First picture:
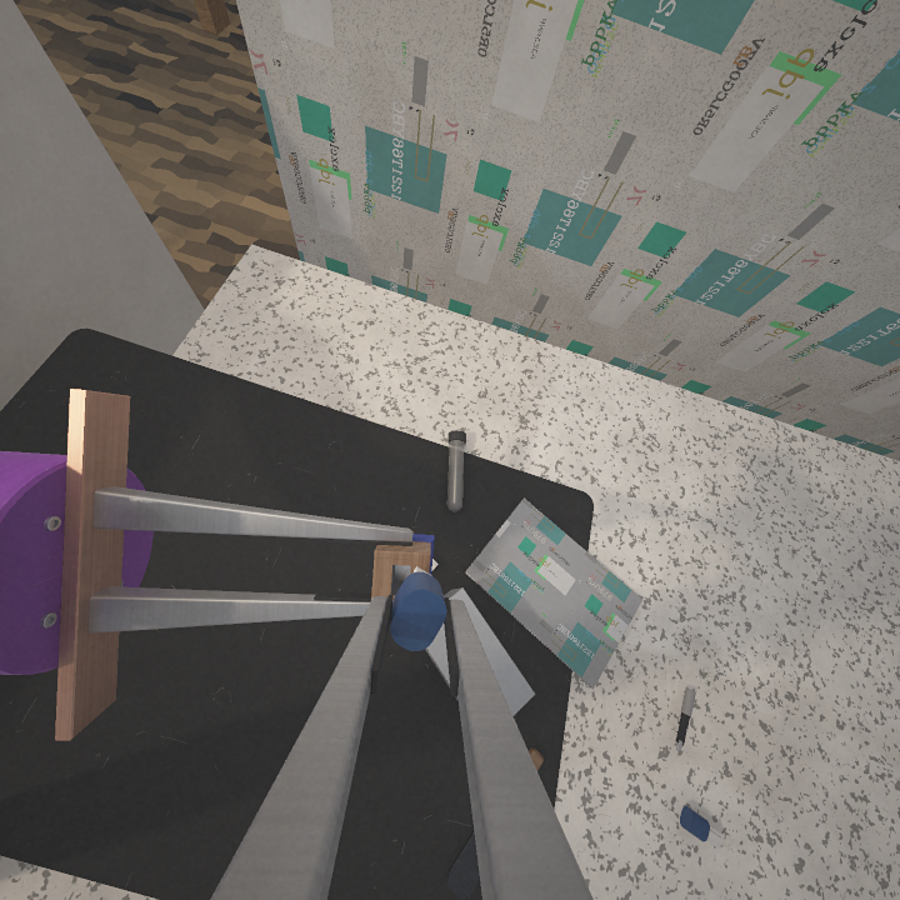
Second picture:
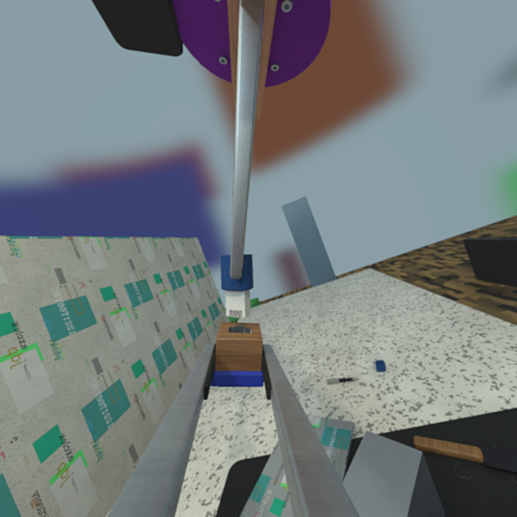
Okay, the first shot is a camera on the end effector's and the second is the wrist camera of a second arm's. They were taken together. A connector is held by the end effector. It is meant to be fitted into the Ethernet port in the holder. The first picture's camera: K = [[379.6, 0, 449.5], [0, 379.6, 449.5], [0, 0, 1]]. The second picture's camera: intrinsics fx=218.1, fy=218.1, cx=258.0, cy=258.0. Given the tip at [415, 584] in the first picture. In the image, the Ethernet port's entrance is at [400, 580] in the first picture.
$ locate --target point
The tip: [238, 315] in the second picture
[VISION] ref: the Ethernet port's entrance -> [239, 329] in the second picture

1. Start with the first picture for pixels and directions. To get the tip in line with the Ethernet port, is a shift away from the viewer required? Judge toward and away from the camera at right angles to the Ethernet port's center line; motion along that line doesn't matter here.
Yes
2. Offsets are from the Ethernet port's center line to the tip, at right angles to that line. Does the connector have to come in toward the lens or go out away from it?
out
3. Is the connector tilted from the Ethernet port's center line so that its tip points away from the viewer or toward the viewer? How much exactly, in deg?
Away, 5°
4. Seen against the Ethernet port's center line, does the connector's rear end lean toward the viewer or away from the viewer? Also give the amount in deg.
Toward, 5°
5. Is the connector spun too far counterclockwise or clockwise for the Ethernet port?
Clockwise
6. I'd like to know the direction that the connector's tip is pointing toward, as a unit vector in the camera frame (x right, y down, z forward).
[-0.11, 0.05, 0.99]
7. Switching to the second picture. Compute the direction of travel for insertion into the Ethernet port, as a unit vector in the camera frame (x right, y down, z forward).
[-0.06, 1.00, 0.07]
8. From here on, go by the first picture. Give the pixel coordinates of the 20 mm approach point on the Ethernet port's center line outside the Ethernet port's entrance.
[396, 603]
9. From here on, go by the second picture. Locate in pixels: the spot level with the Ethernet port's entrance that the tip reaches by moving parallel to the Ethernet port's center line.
[237, 325]
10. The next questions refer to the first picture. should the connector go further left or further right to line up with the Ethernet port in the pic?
further left
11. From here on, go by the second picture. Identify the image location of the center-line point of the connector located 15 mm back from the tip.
[237, 288]
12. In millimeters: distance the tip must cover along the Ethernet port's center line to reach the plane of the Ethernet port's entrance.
5.6 mm
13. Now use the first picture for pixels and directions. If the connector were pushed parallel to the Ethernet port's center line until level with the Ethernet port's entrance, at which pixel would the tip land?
[416, 578]
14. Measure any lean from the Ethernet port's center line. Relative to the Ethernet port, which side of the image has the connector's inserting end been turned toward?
Left
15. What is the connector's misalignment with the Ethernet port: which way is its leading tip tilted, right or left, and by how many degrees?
Left, 2 degrees
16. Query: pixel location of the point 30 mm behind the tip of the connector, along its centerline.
[418, 615]
